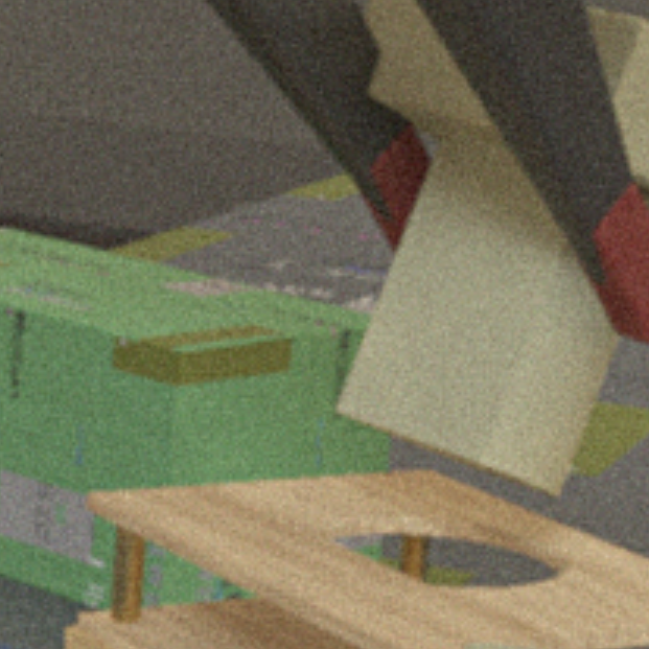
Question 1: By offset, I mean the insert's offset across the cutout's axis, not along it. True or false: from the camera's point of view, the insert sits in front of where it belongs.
False

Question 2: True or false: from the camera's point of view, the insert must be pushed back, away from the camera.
False

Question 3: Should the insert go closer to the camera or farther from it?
Closer

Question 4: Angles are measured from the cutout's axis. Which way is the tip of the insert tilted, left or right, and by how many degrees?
Left, 15.9 degrees

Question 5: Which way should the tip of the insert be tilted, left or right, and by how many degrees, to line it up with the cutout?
Right, 15.9 degrees

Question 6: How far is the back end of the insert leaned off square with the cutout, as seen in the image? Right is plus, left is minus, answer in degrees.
15.9°

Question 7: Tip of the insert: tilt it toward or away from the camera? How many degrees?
Away, 14.2°

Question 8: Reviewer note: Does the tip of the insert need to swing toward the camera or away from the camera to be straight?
The tip needs to swing 14.2° away from the camera.
